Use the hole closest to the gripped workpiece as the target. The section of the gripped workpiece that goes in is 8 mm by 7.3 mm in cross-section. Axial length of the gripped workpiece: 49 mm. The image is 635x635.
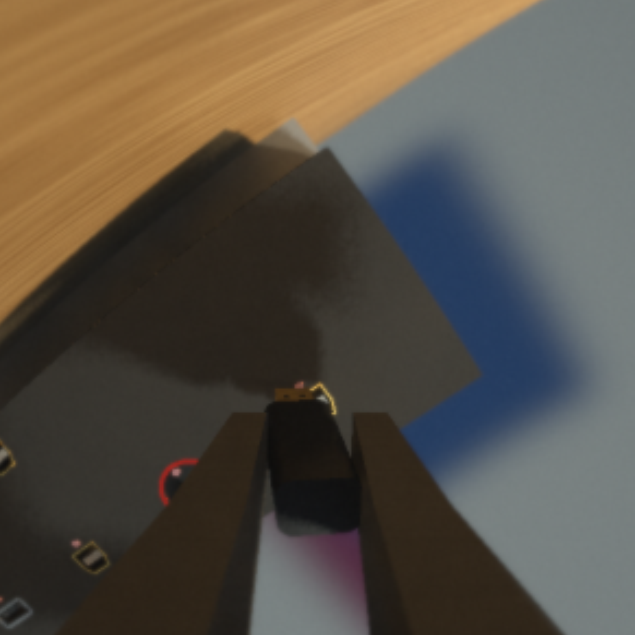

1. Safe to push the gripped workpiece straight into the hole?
Not yet. Swing the gripped workpiece's tail end 6° to the left, pivoting on its leading end. Twist it 36° anticlockwise, as seen from its tail end. Shift the gripped workpiece 5.4 mm to the right and 3.6 mm away from the viewer. Then guide it straight in.

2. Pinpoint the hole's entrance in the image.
(314, 407)

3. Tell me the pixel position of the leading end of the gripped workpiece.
(292, 402)

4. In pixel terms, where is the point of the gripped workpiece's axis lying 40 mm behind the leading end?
(313, 482)

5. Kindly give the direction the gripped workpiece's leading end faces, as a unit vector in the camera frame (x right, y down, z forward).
[-0.12, -0.39, 0.91]

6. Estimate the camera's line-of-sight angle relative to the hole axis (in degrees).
21°

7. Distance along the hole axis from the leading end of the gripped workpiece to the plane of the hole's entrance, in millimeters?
6.4 mm

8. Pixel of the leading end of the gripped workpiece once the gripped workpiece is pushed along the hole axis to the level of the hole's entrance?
(292, 393)
